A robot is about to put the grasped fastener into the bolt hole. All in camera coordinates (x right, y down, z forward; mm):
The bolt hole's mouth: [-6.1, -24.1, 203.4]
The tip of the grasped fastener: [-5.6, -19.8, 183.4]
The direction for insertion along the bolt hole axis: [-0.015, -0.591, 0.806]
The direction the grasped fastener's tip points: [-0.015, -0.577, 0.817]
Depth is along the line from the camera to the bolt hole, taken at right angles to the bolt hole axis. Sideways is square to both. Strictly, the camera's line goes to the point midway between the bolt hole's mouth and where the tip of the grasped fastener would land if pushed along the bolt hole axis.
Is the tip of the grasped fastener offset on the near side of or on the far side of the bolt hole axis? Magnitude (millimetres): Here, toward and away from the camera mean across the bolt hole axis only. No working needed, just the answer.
8.4 mm to the near side
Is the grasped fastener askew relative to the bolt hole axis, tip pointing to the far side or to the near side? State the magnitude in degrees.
1 deg to the far side
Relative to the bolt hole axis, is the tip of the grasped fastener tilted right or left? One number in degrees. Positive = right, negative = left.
0
